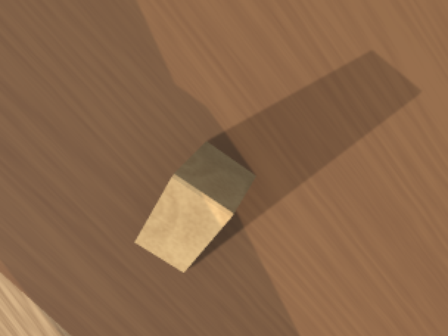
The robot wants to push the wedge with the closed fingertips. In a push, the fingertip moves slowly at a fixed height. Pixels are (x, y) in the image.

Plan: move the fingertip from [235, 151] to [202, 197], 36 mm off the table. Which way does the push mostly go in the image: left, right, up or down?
down

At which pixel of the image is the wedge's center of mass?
[196, 206]

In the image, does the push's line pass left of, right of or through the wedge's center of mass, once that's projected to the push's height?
Through it

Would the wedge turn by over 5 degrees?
No
